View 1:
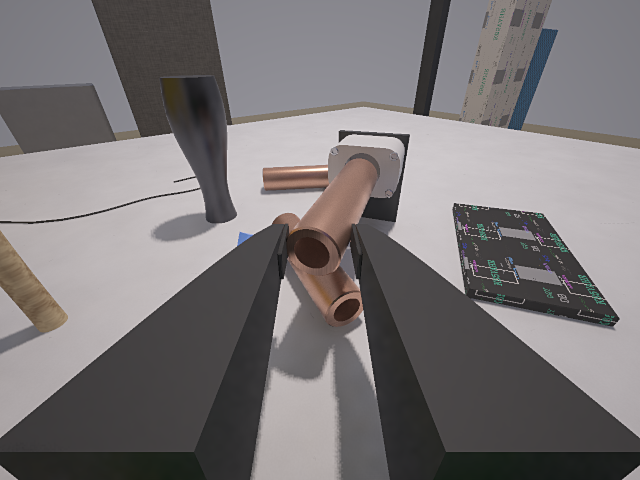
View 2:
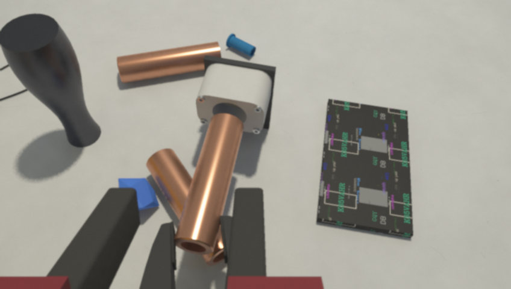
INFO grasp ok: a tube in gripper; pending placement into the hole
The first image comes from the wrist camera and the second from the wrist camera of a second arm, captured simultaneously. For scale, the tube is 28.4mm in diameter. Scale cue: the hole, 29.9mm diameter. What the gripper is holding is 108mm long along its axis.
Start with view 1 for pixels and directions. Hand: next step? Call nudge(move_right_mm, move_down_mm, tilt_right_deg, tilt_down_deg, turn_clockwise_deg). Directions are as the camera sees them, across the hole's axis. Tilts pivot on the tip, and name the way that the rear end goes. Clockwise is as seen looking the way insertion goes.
nudge(-0.4, -0.4, -1, 0, 0)
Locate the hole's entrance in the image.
(361, 171)
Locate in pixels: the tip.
(359, 176)
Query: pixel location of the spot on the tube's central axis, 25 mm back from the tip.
(351, 188)
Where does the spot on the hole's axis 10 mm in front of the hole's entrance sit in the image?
(358, 175)
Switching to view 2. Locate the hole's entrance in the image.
(229, 114)
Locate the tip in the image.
(227, 124)
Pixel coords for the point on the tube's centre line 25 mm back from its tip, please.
(220, 148)
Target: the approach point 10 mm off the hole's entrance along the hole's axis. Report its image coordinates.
(226, 123)
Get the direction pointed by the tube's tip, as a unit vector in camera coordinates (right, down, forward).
[0.18, -0.81, 0.56]
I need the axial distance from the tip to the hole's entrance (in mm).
10.3
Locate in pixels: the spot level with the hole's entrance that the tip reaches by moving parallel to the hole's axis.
(230, 114)
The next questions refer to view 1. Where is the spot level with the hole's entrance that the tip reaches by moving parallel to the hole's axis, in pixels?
(362, 172)
